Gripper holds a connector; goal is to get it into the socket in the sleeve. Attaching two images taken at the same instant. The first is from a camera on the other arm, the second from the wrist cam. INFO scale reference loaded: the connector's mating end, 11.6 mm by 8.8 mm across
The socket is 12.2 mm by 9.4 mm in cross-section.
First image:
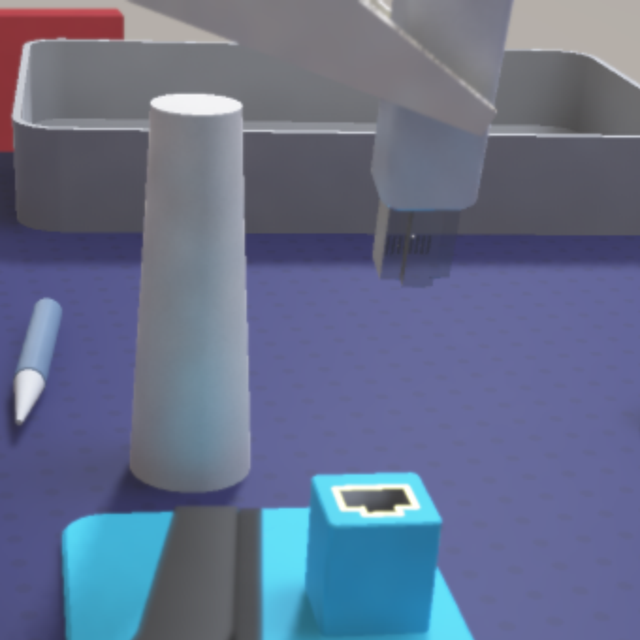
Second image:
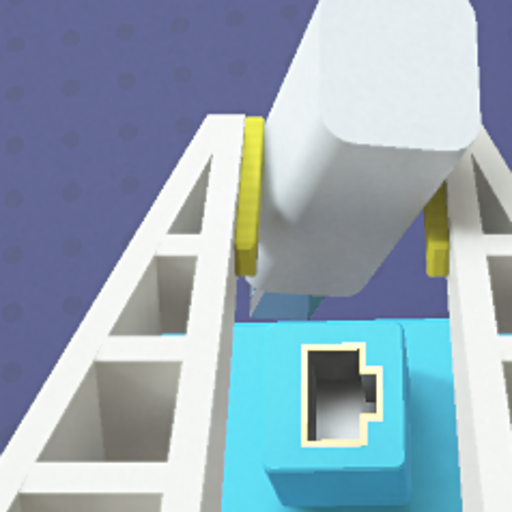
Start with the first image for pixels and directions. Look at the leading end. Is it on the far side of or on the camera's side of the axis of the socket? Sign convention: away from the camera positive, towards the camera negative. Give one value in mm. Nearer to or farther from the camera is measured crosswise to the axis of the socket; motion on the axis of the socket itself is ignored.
4.0

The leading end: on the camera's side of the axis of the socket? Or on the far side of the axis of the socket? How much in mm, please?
Far side, 4.0 mm

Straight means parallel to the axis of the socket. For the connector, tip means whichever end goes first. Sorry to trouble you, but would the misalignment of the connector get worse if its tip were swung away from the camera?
Yes

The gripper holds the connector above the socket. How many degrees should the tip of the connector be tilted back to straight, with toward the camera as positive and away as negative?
+16°

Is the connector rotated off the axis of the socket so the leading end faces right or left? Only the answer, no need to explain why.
Left

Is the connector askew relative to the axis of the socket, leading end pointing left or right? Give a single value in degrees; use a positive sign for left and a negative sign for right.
3
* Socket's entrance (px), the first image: (375, 497)
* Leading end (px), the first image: (410, 268)
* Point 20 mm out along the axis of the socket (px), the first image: (384, 393)
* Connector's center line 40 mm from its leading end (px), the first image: (446, 36)
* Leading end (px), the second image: (279, 269)
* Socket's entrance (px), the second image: (333, 394)
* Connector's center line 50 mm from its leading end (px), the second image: (382, 91)
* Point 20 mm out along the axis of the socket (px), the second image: (322, 351)
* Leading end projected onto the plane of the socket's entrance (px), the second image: (310, 370)
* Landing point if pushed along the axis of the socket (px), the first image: (389, 488)
